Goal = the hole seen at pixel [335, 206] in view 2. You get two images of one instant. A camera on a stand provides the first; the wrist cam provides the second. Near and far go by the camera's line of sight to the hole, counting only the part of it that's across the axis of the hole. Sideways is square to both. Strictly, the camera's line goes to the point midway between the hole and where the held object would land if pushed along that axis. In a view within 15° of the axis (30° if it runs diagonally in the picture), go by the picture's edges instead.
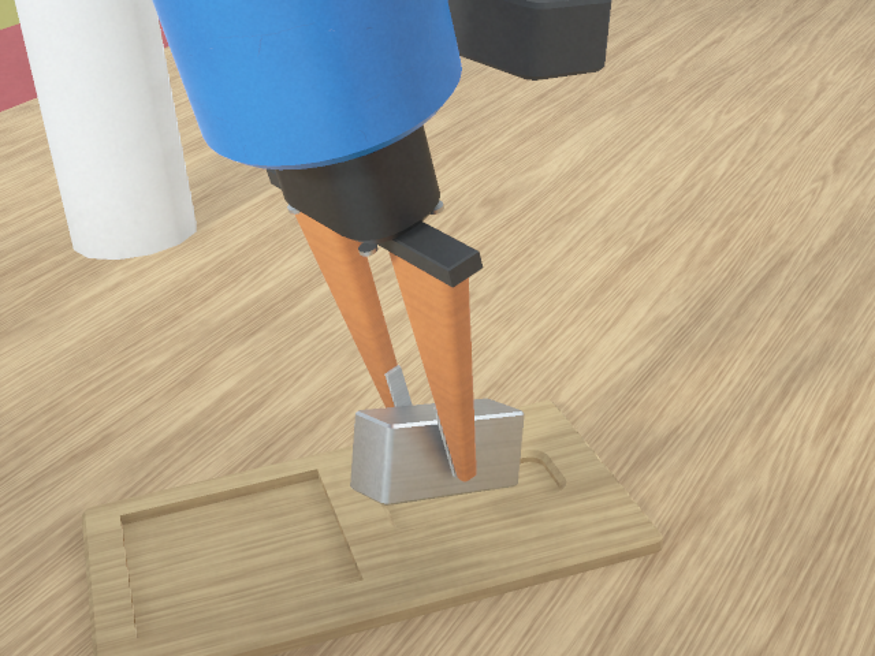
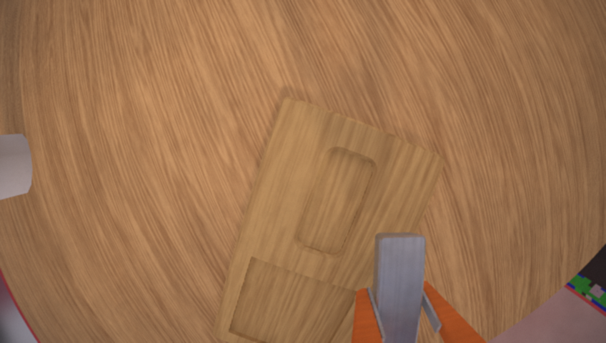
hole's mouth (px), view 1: (471, 487)
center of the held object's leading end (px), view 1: (435, 487)
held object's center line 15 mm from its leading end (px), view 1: (439, 440)
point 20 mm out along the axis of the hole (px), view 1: (466, 438)
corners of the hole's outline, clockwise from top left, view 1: (379, 488), (537, 449), (565, 487), (399, 529)
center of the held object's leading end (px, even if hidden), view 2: (392, 283)
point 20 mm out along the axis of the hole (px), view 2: (337, 216)
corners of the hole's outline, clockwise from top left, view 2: (330, 147), (376, 164), (338, 258), (294, 244)
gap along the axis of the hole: 29.2 mm
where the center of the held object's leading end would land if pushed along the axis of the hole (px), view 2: (380, 258)
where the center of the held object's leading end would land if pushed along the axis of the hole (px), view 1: (444, 564)
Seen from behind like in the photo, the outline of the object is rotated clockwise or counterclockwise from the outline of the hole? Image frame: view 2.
counterclockwise
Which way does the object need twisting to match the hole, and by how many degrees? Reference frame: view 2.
Clockwise, 20°
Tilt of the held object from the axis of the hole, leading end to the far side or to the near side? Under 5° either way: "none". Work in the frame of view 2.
far side
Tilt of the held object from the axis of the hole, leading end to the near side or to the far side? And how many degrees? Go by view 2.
far side, 19°
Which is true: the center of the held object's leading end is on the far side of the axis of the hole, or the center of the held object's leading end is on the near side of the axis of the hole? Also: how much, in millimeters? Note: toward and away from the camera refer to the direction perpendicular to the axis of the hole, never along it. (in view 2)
far side, 41.8 mm
